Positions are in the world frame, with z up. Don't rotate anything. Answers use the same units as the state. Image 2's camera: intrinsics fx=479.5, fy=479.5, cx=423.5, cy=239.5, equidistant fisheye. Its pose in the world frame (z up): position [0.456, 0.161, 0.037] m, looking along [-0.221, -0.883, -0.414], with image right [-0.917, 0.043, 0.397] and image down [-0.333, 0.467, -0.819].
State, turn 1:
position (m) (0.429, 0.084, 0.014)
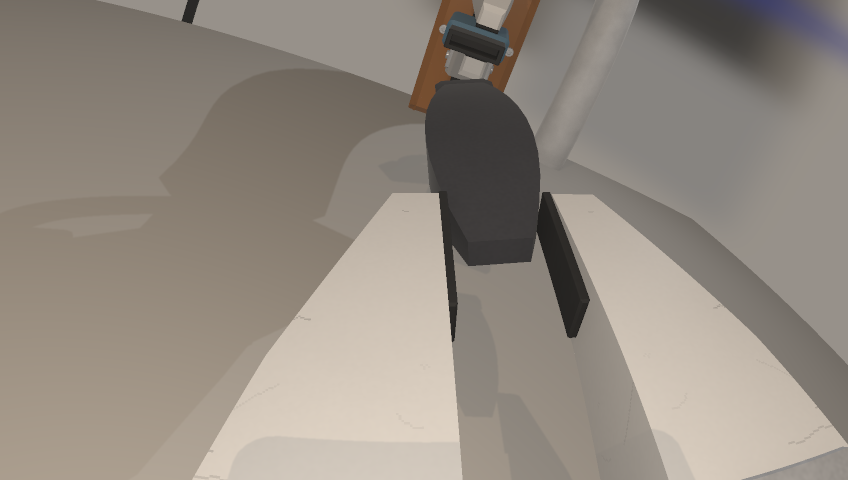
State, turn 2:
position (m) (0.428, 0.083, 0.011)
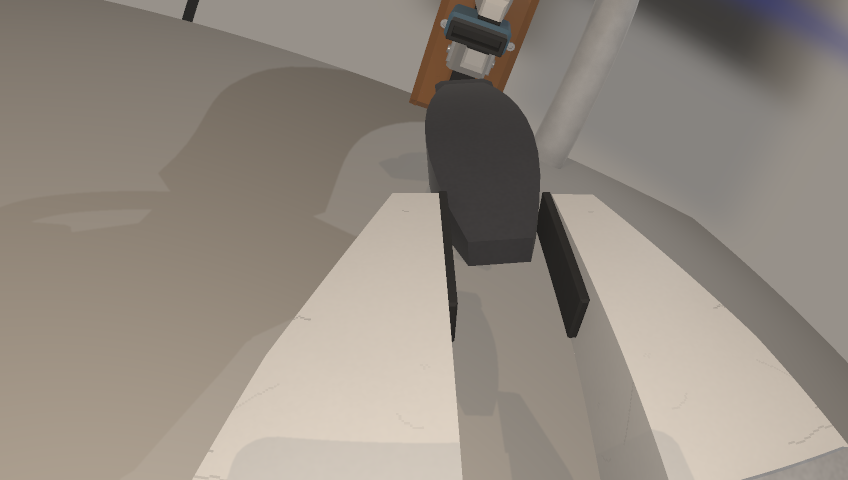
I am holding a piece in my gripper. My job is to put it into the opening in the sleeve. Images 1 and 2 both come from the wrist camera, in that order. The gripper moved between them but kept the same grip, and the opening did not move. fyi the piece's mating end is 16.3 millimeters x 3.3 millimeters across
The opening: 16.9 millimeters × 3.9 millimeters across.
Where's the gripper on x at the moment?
0.428 m
